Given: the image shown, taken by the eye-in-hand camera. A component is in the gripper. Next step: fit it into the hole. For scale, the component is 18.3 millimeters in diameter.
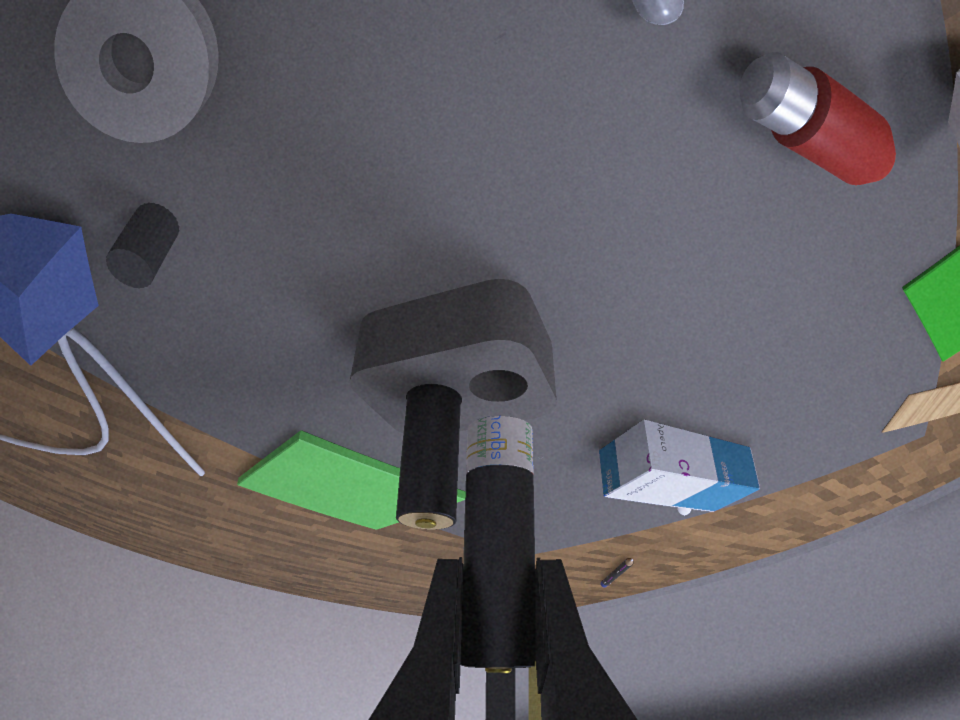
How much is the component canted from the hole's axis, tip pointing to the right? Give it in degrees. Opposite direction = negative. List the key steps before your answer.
Tip at (499, 428)
50 mm back along its center line: (498, 608)
If it were straight, that would be at (500, 607)
The difference has a component of 1.3 px to the left
At about 4.07 px/mm, that's 1.3 / 4.07 = 0.3 mm
Its tail end leans asin(0.3 / 50) = 0° that way
Answer: 0
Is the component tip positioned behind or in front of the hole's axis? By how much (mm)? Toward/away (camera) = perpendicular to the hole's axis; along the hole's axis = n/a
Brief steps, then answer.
Tip at (499, 428), hole at (498, 386)
Gap along the axis ≈ 22.1 mm
Pushed straight in, it lands at (499, 364)
Its miss has a component of 21.7 px toward the viewer
Scale that way ≈ 1.77 px/mm
Offset = 21.7 / 1.77 = 12.3 mm
Answer: in front, 12.3 mm
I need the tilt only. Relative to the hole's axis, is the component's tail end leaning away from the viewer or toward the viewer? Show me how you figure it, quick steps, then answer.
If it were straight, the component would be seen about 62° from end-on
It's seen about 66° from end-on
Its tail end leans 66 - 62 = 4° away from the viewer, so its tip points toward the viewer
Answer: away
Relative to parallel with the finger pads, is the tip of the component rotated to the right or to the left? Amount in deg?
0 deg
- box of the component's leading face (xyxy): [467, 414, 532, 441]
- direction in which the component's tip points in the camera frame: [0.02, -0.85, 0.53]
